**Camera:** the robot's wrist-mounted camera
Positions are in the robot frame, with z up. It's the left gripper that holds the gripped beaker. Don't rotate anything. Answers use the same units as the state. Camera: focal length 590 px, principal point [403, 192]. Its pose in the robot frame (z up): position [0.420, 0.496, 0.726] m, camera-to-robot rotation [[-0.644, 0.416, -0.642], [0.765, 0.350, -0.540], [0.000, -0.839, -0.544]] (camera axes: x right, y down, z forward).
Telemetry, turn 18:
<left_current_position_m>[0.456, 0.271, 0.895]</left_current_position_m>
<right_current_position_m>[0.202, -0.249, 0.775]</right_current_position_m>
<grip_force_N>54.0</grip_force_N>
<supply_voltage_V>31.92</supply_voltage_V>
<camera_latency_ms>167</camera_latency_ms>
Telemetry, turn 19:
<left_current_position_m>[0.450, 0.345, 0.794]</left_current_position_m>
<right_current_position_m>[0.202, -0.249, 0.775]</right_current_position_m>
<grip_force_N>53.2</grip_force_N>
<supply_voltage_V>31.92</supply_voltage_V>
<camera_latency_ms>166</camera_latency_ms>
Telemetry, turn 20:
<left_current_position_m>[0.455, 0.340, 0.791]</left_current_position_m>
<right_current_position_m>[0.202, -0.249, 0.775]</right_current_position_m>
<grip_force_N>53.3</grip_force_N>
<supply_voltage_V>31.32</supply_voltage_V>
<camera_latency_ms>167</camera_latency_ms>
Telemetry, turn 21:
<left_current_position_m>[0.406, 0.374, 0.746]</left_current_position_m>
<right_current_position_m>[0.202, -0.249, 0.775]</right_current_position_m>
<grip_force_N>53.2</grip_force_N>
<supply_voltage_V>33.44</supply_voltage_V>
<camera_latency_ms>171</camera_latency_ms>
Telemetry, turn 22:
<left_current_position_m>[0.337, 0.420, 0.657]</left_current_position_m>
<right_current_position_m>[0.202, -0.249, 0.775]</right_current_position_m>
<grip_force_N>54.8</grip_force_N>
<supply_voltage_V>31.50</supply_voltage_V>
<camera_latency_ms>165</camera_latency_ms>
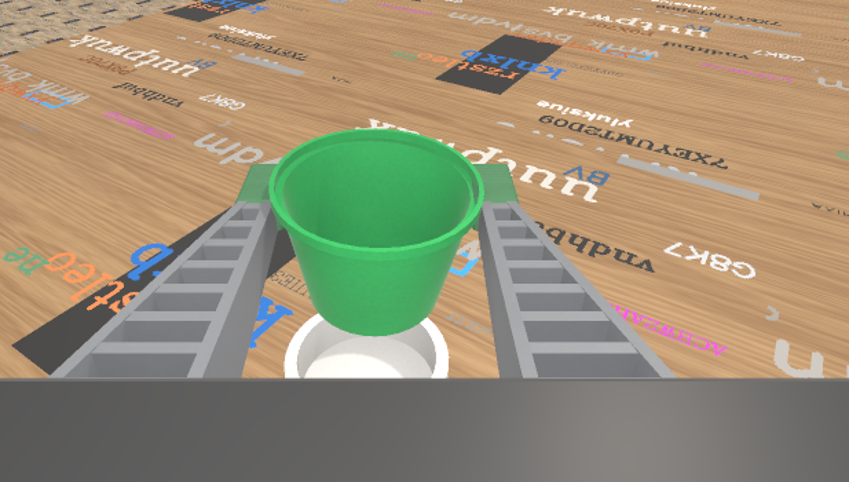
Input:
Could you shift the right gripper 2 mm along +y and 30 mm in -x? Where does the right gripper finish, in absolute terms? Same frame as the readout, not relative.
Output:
[0.172, -0.247, 0.775]
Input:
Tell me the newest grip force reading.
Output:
54.8 N
